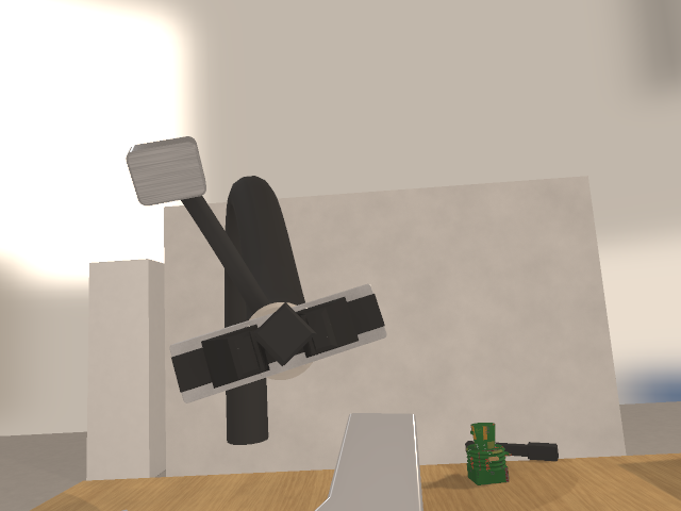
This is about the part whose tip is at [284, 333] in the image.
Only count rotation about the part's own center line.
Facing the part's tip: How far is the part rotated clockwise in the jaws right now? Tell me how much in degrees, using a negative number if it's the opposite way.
-27
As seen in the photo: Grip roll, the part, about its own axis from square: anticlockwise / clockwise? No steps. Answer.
anticlockwise
